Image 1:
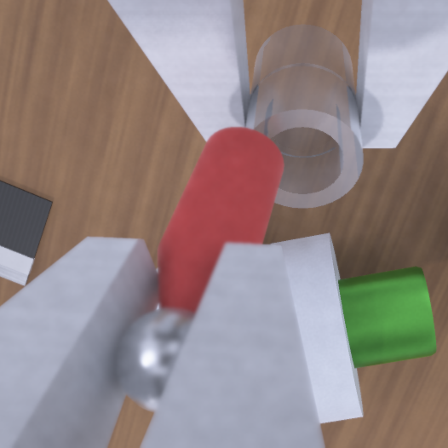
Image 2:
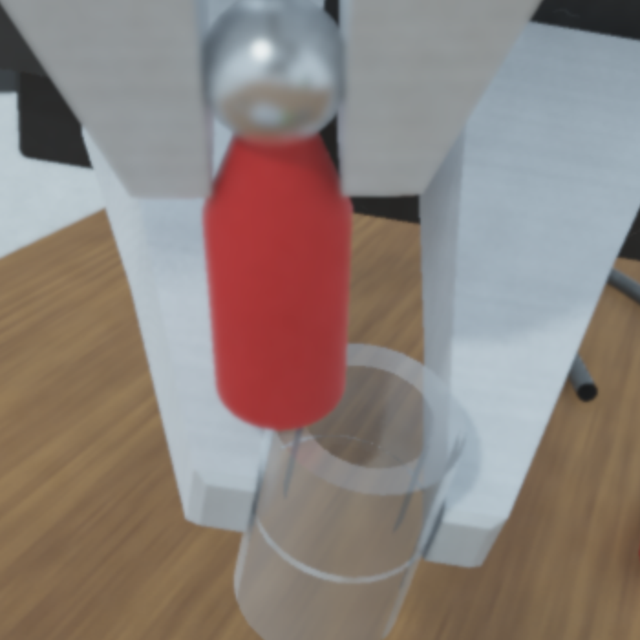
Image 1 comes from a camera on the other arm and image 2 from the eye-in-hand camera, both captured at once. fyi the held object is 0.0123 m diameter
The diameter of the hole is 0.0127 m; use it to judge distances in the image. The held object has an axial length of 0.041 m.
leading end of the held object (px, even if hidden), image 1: (244, 158)
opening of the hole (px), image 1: (302, 162)
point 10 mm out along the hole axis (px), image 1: (302, 204)
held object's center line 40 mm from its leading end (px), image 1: (154, 399)
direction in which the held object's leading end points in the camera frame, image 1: [0.15, -0.69, 0.71]
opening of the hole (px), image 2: (368, 415)
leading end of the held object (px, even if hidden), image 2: (280, 382)
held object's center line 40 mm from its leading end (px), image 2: (273, 12)
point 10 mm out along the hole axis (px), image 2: (390, 342)
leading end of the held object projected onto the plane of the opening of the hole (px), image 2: (278, 389)
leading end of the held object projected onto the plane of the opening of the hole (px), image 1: (245, 154)

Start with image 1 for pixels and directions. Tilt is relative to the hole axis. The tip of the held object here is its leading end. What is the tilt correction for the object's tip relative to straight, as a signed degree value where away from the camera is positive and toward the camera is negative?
+3°

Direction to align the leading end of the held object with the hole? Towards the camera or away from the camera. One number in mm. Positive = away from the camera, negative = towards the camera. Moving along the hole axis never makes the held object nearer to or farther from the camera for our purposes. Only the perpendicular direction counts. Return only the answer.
0.6

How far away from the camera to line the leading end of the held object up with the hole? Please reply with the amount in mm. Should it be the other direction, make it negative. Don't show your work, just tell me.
0.6

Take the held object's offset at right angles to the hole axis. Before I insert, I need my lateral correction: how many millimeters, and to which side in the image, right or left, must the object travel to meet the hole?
8.8 mm, right

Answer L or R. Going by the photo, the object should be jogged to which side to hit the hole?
R

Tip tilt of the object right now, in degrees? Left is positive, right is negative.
-8°

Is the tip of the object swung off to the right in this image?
Yes.

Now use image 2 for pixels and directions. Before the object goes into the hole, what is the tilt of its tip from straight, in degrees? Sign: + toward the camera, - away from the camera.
-4°

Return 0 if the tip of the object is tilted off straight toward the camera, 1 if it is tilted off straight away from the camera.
1
